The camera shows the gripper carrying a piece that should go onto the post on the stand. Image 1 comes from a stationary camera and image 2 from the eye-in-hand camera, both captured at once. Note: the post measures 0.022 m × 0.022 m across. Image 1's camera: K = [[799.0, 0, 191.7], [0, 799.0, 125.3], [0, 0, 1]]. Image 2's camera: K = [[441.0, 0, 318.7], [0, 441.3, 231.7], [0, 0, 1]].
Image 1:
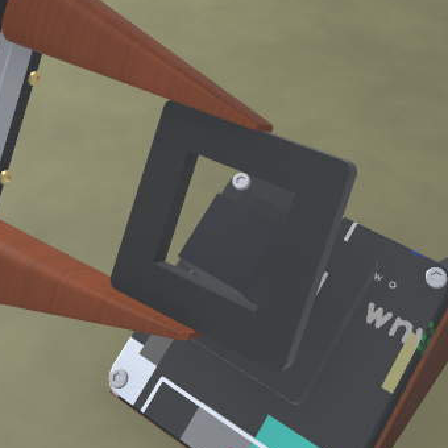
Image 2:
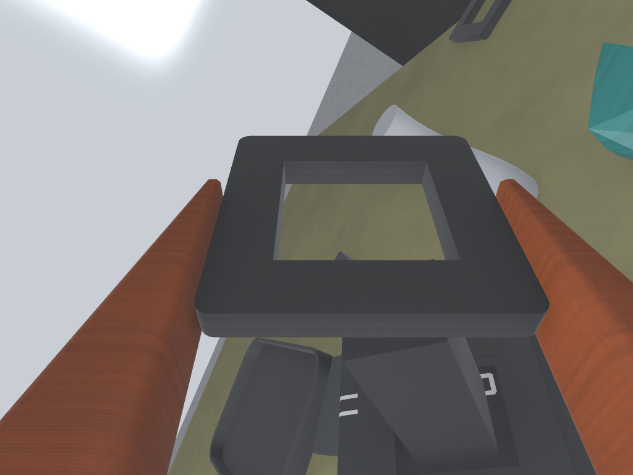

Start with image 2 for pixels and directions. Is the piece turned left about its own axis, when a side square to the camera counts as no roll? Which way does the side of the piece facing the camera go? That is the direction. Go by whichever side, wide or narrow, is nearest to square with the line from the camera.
no
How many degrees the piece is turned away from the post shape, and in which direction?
4° counterclockwise
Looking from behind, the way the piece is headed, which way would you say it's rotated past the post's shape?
Counterclockwise.
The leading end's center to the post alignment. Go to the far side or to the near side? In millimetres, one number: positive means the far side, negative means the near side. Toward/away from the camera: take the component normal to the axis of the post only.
-7
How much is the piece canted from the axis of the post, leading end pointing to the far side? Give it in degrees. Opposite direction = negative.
7
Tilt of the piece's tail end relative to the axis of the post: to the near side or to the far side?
near side
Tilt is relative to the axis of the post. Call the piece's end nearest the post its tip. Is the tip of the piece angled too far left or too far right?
Too far left
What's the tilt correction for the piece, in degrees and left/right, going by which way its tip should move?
24° right
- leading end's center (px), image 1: (231, 228)
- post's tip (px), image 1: (228, 240)
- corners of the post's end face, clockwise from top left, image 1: (217, 192), (280, 224), (239, 291), (177, 255)
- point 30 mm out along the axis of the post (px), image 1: (196, 201)
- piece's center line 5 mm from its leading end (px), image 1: (223, 229)
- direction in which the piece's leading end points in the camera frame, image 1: [0.48, 0.06, 0.88]
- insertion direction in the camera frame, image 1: [0.31, 0.45, 0.84]
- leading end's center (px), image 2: (358, 227)
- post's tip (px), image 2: (390, 307)
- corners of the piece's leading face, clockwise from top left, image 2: (242, 158), (459, 158), (541, 338), (197, 338)
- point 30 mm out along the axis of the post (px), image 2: (335, 207)
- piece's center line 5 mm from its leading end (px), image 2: (359, 208)
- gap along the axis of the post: 18 mm
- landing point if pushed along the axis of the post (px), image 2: (387, 283)
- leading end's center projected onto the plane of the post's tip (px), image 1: (249, 250)
